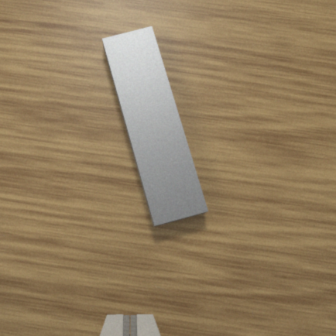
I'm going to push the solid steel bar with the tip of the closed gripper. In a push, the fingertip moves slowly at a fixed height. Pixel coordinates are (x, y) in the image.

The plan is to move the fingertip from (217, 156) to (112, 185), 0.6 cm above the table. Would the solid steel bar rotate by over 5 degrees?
Yes.
